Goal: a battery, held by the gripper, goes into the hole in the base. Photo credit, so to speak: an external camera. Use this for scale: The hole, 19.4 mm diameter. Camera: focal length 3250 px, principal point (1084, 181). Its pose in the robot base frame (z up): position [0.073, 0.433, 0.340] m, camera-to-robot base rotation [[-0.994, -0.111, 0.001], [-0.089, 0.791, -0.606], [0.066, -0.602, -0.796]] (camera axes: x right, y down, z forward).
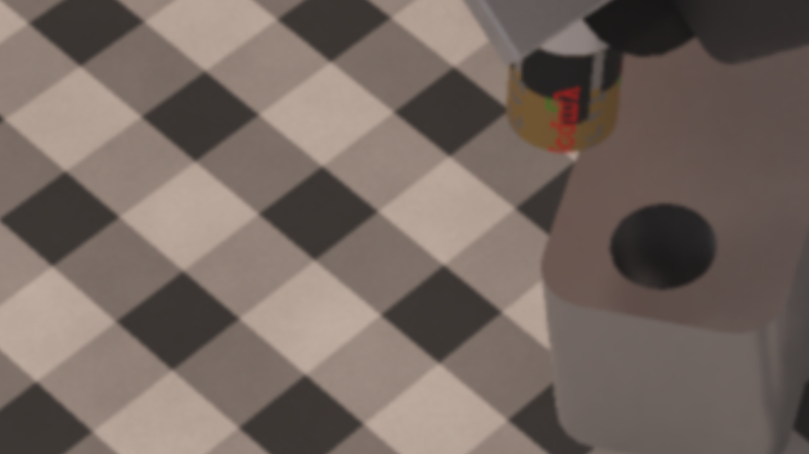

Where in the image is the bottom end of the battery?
(561, 113)
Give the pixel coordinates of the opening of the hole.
(663, 246)
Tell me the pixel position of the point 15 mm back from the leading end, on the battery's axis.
(567, 50)
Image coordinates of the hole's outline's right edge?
(716, 241)
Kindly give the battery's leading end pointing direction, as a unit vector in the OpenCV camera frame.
[-0.17, 0.67, 0.72]
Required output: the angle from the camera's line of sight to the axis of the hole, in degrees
36°
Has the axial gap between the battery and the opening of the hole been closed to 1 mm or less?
no
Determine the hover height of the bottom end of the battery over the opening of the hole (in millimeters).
55.8 mm
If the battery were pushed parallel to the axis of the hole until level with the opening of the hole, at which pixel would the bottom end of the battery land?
(581, 306)
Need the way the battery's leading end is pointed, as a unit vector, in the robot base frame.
[0.10, 0.11, -0.99]
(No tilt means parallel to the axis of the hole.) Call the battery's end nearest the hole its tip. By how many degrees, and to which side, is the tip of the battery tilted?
7° to the left
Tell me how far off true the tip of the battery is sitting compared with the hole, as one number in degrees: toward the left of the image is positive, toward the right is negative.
7°
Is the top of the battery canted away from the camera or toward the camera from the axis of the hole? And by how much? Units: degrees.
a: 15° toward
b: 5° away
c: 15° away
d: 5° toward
b
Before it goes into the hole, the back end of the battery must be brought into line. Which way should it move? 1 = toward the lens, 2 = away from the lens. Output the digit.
1
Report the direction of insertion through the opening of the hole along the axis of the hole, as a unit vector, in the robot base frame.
[0.00, 0.00, -1.00]
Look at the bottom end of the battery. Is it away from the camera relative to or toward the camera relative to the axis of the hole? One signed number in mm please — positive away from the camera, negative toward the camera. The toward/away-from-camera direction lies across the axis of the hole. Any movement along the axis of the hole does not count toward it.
-11.8
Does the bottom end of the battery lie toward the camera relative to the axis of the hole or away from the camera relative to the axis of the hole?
toward
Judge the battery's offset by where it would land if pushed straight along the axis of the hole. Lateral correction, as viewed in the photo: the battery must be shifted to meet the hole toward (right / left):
Right
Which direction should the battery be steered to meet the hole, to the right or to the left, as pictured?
It should be steered to the right.
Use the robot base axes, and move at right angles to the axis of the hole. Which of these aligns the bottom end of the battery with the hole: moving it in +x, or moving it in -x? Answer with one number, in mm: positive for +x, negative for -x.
-12.3
